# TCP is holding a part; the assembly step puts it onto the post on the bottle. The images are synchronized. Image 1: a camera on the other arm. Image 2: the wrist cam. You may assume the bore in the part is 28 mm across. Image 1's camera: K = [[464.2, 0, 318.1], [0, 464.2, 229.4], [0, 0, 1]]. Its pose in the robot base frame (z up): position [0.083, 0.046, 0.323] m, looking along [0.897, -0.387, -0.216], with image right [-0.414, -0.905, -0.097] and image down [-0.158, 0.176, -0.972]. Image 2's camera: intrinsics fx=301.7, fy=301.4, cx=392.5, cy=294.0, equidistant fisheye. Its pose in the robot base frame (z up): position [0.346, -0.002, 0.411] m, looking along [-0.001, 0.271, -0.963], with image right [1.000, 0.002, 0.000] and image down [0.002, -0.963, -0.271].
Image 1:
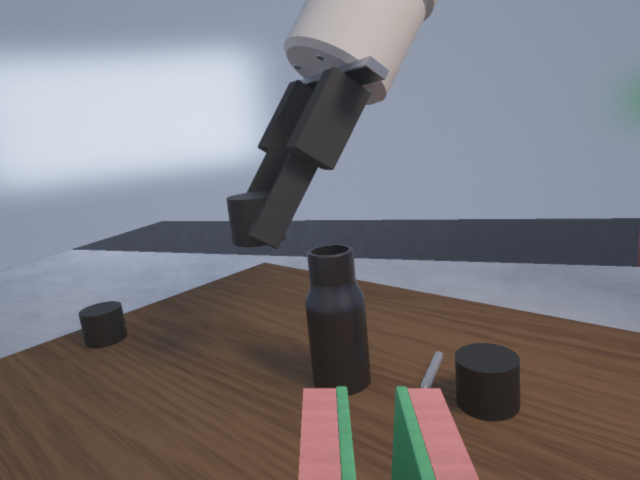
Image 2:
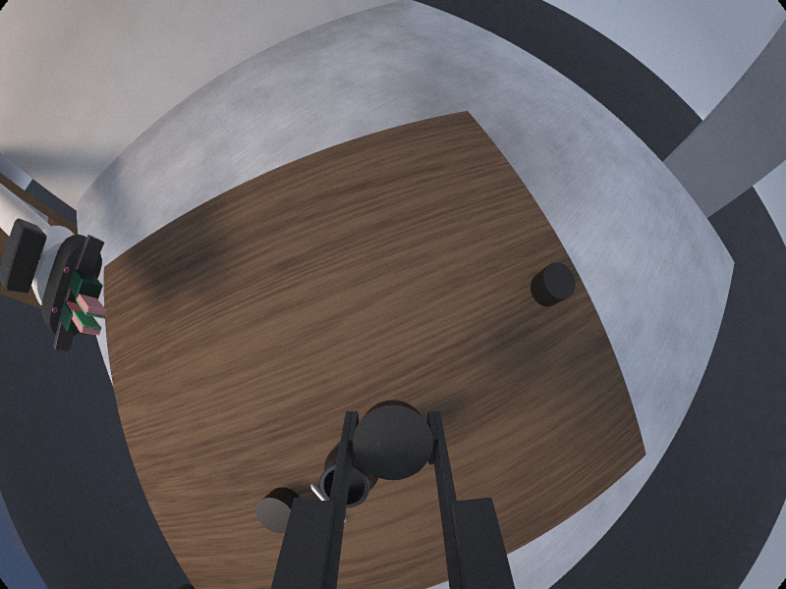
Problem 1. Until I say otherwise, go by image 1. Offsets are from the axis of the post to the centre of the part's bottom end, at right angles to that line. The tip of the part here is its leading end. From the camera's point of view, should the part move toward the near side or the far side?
Toward the near side.
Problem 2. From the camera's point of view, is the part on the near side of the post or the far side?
The far side.
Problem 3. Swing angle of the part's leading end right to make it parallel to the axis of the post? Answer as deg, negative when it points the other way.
0
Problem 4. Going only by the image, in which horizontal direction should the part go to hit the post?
Rightward
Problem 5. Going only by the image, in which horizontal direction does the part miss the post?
Leftward
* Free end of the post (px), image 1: (329, 250)
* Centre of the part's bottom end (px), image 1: (259, 240)
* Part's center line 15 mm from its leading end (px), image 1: (256, 215)
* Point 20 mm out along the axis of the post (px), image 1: (326, 216)
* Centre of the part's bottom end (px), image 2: (392, 431)
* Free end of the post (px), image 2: (343, 486)
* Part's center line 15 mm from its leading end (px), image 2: (392, 437)
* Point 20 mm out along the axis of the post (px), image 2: (337, 500)
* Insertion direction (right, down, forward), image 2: [0.00, 0.27, 0.96]
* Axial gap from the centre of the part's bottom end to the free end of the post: 8 mm
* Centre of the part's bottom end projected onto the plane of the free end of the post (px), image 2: (392, 429)
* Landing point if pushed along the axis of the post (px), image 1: (261, 252)
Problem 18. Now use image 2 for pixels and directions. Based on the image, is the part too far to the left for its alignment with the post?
No
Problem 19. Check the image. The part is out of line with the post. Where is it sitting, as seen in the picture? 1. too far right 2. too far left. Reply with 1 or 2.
1
